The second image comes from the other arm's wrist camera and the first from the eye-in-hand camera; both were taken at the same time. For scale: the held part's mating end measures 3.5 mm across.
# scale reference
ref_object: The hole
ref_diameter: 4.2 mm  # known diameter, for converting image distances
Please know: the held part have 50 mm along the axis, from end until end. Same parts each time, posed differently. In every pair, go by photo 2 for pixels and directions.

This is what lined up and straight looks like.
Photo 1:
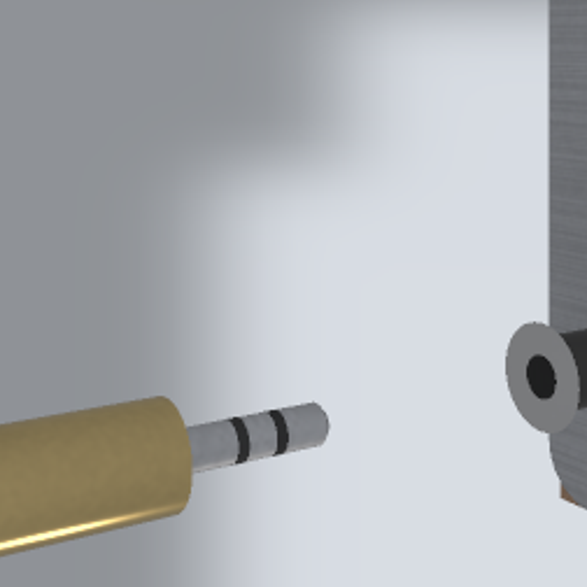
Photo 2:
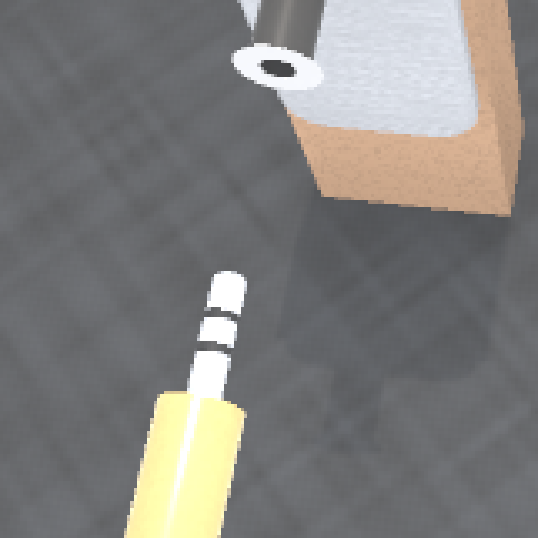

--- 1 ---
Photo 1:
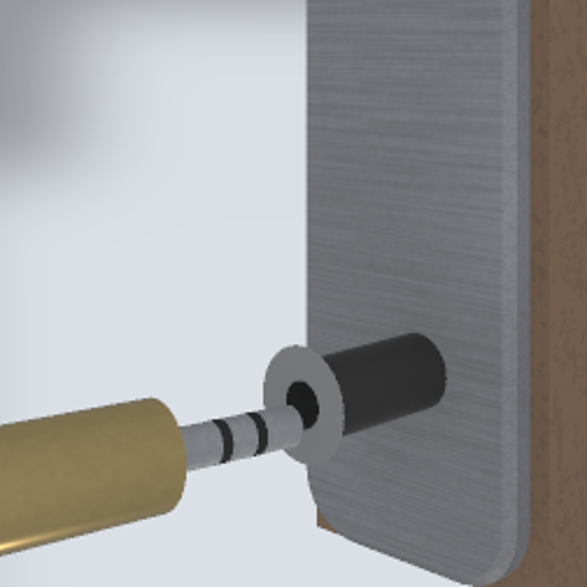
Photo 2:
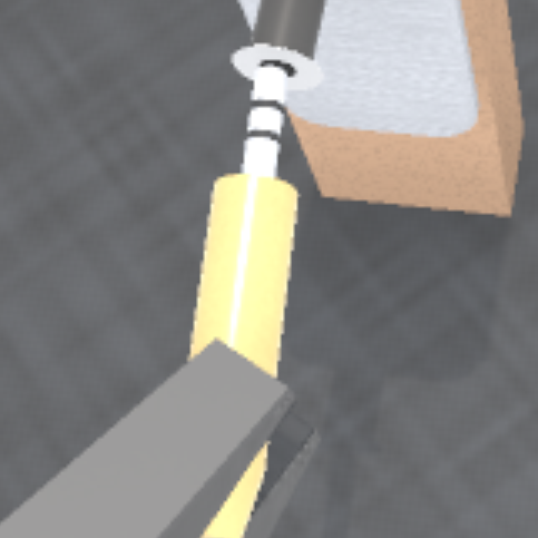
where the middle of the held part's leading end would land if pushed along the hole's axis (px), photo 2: [274, 61]

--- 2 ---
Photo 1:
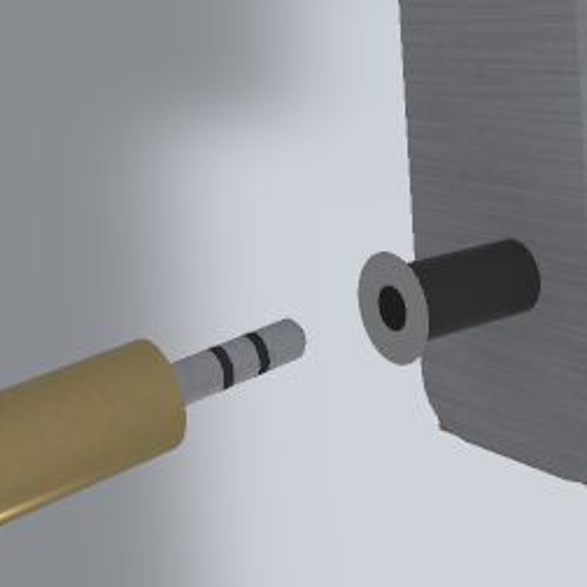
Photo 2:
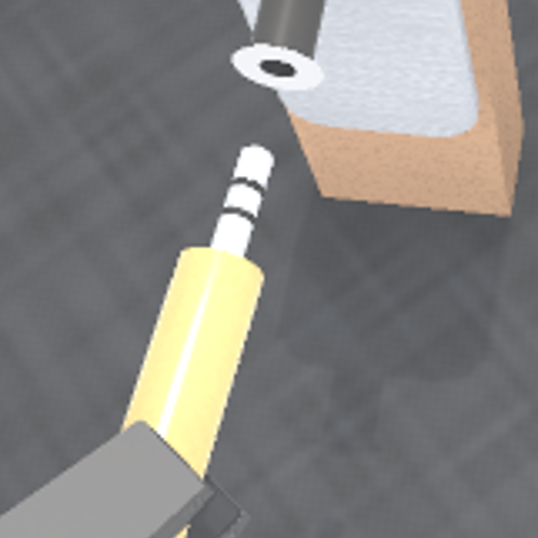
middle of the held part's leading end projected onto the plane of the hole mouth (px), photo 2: [278, 67]

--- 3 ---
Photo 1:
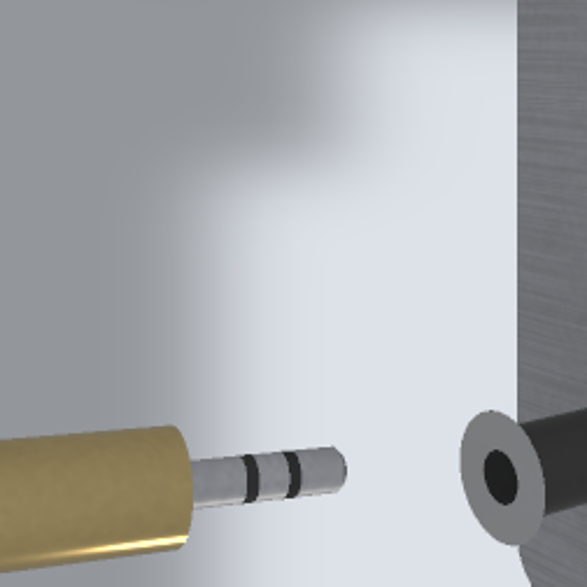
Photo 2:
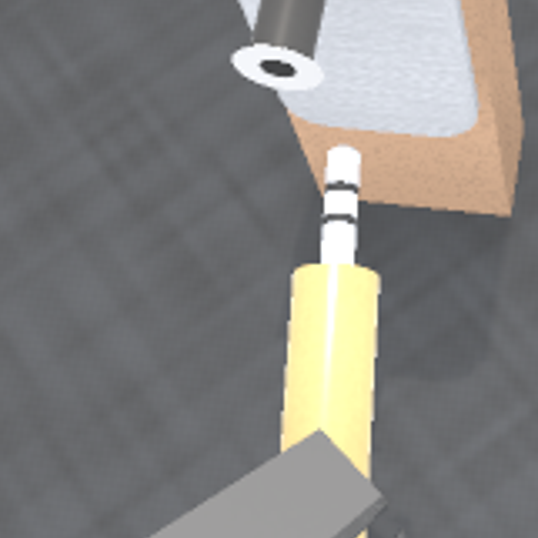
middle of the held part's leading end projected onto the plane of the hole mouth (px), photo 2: [359, 75]

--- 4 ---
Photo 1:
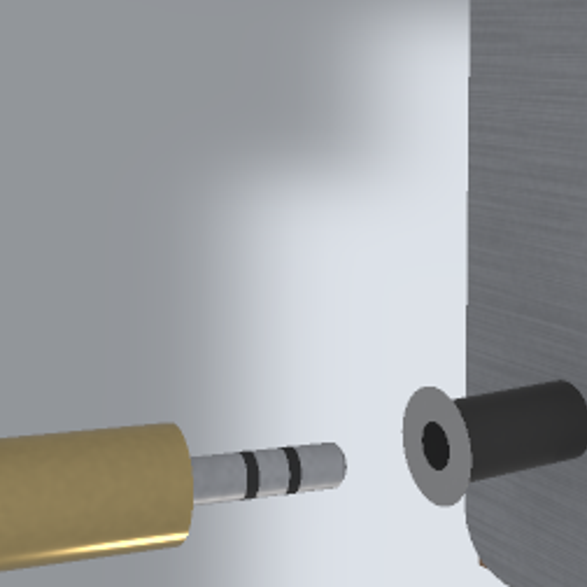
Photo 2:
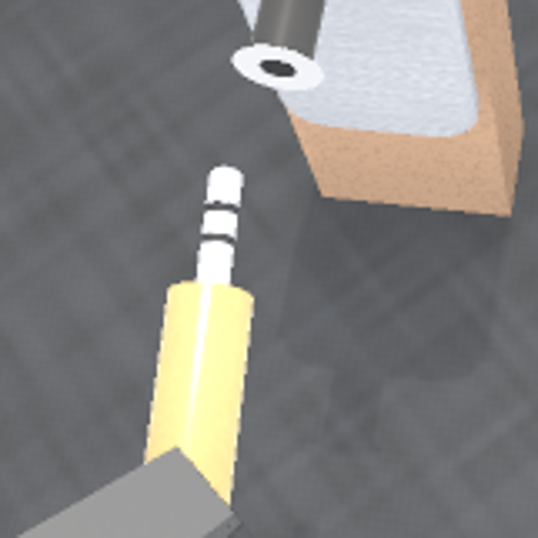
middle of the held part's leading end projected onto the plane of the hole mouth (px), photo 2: [250, 71]
